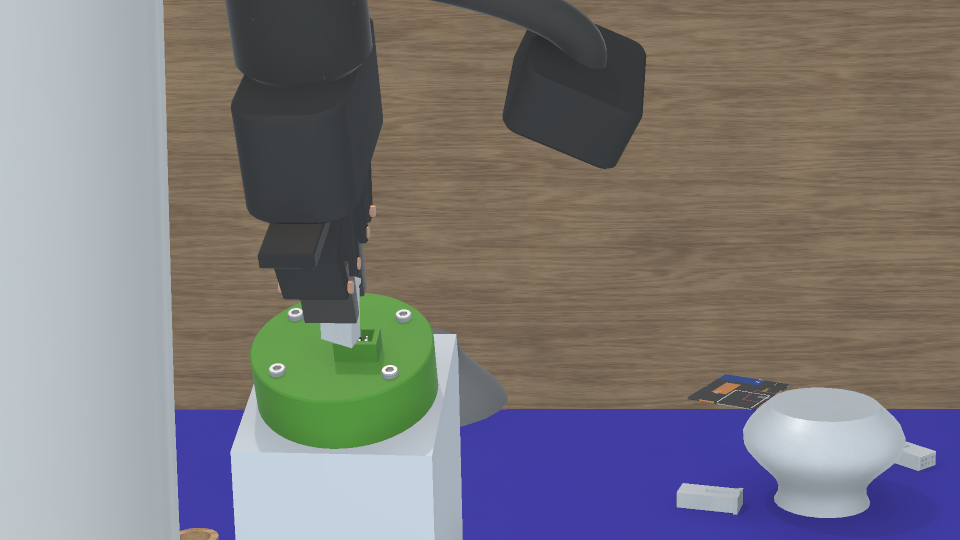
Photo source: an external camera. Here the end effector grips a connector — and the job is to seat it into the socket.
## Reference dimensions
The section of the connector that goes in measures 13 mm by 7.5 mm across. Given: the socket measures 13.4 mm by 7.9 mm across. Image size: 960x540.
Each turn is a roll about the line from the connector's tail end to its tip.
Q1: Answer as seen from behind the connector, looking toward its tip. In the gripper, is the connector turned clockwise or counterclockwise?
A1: clockwise

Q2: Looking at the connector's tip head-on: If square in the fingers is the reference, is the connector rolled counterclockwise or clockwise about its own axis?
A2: counterclockwise

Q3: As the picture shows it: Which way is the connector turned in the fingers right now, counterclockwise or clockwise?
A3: clockwise

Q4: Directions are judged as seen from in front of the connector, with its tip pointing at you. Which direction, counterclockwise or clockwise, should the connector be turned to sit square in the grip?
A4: clockwise
